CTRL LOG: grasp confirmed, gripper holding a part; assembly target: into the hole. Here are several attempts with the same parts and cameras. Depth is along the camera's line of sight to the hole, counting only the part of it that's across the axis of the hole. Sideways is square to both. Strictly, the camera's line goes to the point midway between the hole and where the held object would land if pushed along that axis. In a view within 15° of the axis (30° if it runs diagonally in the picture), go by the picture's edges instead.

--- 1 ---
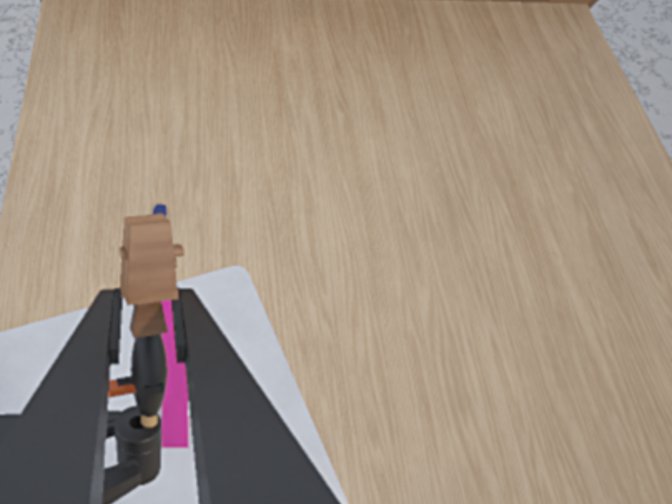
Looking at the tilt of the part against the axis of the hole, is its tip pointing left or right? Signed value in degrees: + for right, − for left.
0
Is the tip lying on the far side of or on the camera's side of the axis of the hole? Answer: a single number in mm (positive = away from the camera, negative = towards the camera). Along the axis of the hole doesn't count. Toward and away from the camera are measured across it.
0.0
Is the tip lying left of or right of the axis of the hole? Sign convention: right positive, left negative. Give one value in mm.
3.9
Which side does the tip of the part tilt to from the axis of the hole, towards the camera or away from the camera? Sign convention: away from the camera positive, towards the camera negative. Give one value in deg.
-4
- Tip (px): (149, 421)

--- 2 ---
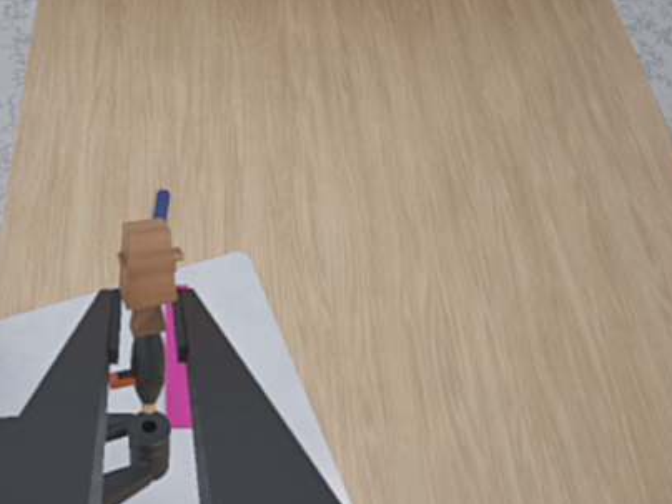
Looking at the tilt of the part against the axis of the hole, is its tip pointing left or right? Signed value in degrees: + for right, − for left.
0
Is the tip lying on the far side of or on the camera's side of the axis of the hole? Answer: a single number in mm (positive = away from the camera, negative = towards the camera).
0.0
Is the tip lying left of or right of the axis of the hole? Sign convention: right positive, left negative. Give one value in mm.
0.0
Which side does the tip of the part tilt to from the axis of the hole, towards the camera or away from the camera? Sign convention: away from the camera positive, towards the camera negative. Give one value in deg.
0
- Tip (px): (148, 406)

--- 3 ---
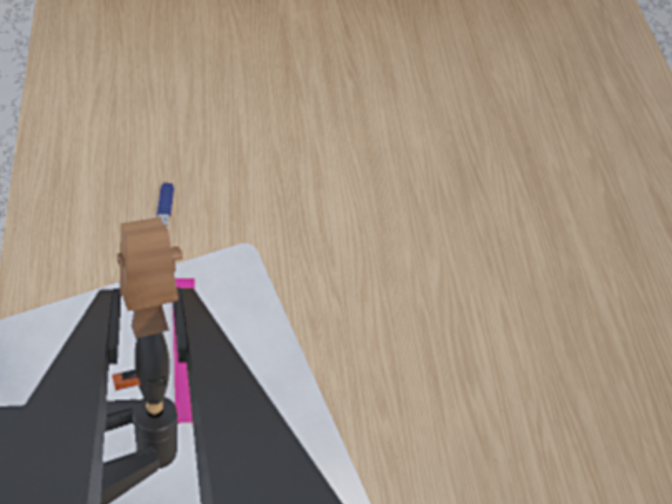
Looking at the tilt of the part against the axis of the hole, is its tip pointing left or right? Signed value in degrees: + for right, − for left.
0
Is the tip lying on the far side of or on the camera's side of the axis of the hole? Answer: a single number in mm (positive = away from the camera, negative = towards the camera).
0.0
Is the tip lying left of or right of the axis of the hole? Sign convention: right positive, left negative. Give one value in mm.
0.0
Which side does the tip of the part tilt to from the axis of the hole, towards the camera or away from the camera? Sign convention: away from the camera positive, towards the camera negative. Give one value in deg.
0
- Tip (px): (154, 407)

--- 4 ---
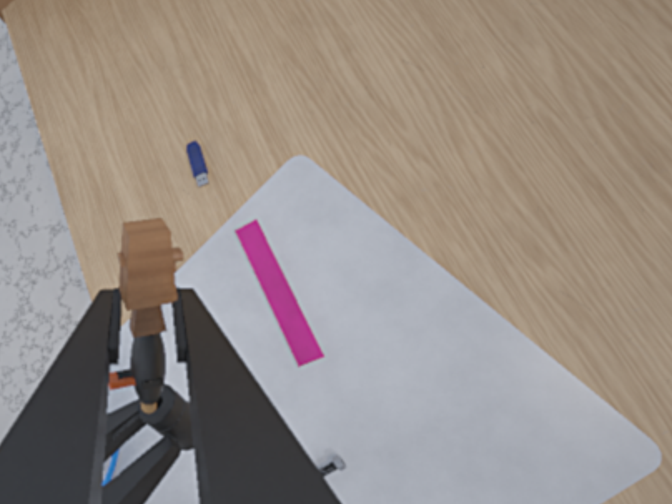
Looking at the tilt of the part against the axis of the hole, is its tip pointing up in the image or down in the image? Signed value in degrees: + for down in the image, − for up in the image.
29
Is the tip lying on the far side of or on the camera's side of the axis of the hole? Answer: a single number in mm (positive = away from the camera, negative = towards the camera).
-3.4
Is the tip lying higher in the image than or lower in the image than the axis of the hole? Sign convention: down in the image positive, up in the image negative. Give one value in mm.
2.8
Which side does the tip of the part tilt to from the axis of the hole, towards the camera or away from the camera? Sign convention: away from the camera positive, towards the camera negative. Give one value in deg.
20
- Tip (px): (148, 406)

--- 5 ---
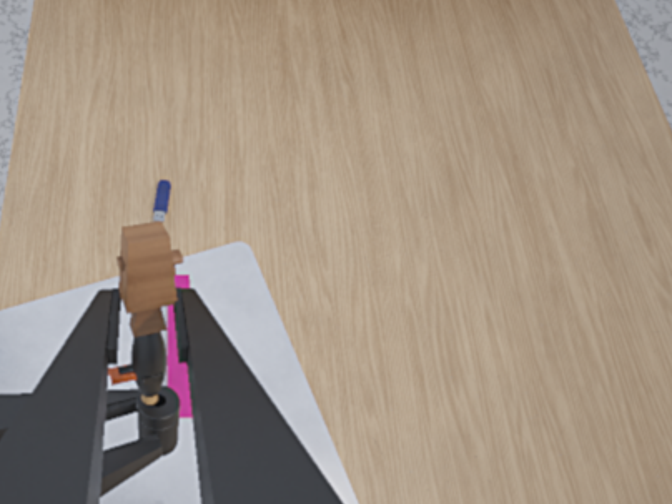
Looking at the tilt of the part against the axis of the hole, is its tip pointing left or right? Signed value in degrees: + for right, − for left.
0
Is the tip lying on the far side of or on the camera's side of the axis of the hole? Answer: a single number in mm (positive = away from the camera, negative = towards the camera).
-1.4
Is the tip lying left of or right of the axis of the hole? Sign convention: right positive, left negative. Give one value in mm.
-3.1
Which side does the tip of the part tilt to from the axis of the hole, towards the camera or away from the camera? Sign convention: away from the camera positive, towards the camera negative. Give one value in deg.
5
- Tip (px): (149, 398)

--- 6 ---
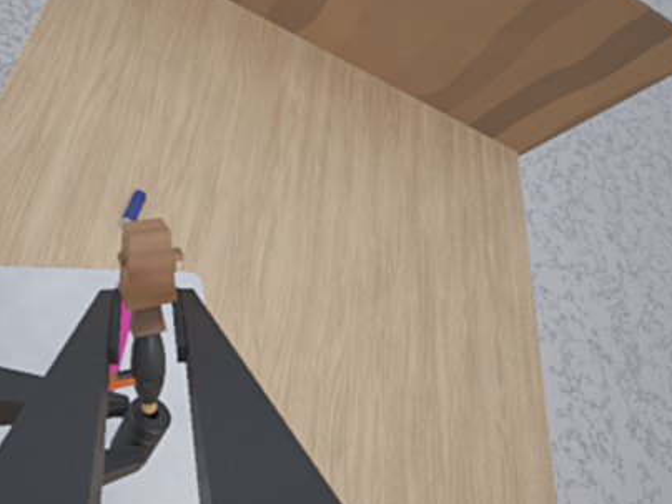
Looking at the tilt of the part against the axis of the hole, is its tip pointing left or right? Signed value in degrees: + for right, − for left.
19
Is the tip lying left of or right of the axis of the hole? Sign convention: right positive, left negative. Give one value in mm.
-1.8
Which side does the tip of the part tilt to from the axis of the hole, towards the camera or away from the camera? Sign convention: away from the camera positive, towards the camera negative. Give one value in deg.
10
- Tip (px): (148, 406)

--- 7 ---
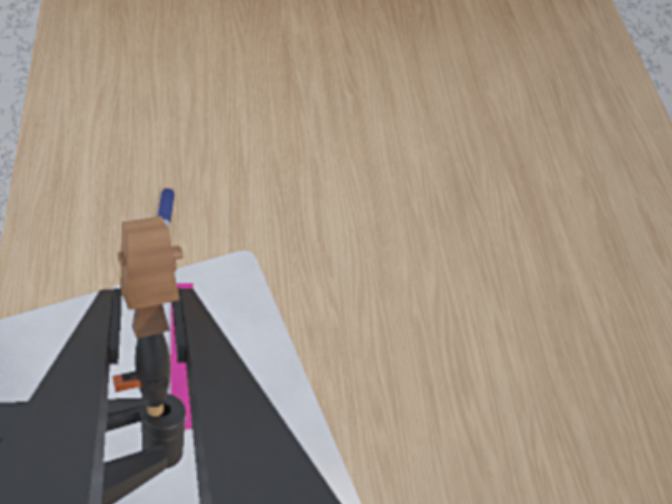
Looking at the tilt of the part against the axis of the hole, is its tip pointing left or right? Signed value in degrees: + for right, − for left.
2
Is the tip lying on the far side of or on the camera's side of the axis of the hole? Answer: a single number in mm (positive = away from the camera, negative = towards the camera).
-0.4
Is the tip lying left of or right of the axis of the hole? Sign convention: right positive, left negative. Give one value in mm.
-2.9
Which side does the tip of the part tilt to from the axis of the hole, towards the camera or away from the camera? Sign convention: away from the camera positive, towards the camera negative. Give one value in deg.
0
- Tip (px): (155, 409)

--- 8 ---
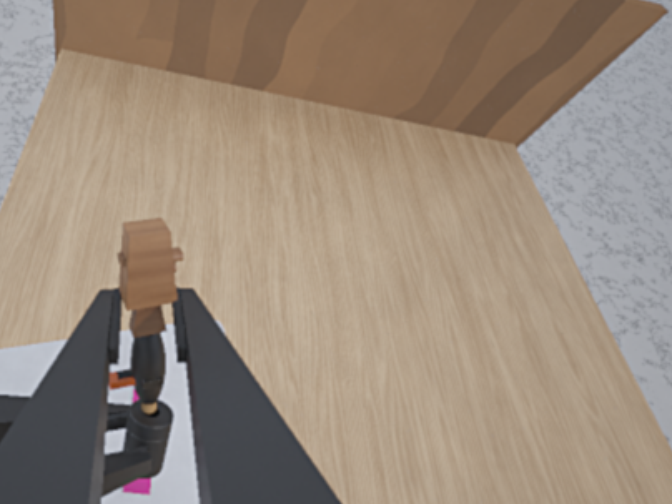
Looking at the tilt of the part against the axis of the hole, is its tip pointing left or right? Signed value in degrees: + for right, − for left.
7
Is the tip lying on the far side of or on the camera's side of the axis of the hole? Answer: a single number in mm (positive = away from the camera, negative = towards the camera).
1.1
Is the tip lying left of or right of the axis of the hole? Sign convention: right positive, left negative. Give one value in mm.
-1.4
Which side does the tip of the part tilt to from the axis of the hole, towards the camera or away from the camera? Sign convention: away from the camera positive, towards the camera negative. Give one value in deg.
14
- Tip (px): (148, 406)
